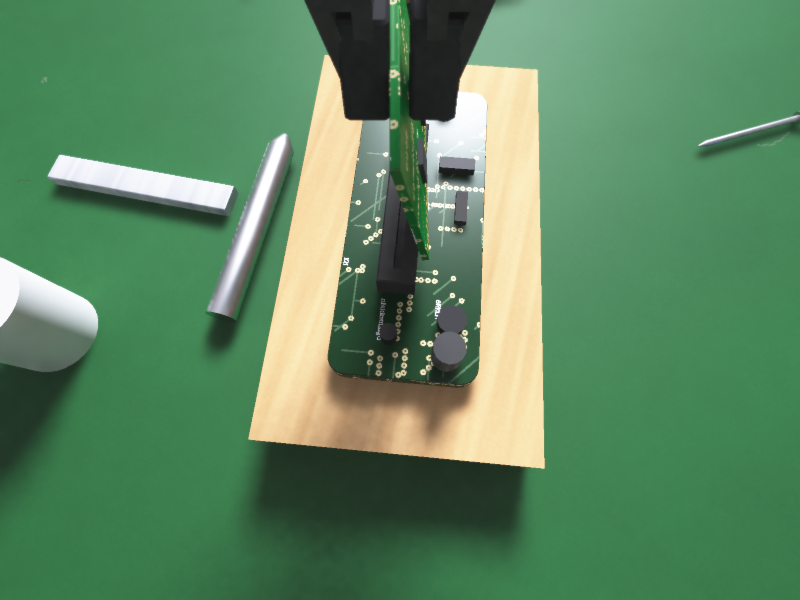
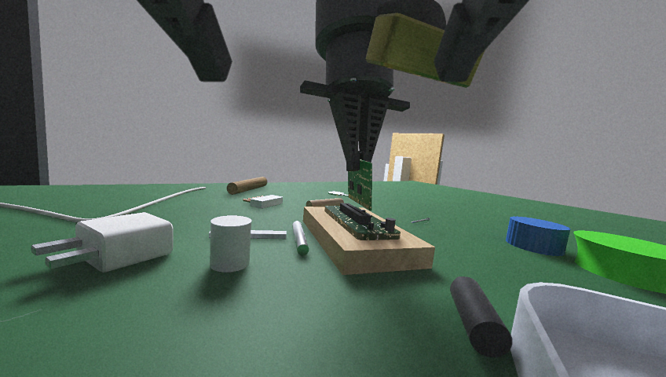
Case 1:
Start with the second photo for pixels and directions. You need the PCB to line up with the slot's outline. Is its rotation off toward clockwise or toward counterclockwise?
It's off toward counterclockwise.
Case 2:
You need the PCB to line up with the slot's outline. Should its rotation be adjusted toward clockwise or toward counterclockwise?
It should be adjusted toward clockwise.
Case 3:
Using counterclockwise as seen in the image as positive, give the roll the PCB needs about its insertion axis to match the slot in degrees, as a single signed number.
-5
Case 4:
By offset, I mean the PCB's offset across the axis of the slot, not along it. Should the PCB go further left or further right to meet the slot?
left
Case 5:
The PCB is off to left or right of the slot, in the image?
Right
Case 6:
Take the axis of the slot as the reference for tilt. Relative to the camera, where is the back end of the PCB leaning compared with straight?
Toward the camera
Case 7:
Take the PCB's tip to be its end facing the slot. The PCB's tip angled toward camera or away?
away
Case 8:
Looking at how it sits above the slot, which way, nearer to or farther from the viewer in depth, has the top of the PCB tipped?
Toward the viewer
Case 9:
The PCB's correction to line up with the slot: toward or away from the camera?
Toward
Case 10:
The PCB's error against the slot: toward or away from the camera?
Away
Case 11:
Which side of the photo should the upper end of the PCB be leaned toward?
The right.
